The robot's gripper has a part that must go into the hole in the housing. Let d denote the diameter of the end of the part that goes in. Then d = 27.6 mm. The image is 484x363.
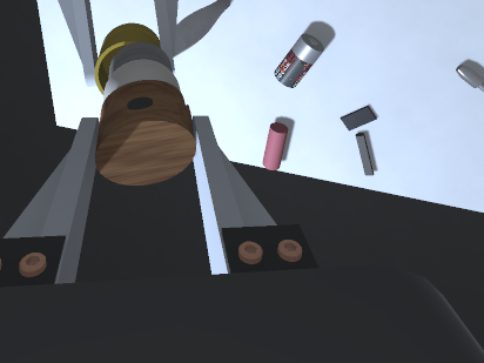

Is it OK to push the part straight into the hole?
No. Tilt the part's rear end 2° to the left, pivoting on its leading end. Shift the part 5 mm to the left and 3 mm further from the camera. Then slide it straight in.
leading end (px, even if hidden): (140, 70)
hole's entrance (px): (129, 74)
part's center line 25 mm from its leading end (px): (142, 93)
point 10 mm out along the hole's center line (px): (128, 82)
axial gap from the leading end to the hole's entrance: 1 mm
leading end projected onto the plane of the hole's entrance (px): (140, 69)
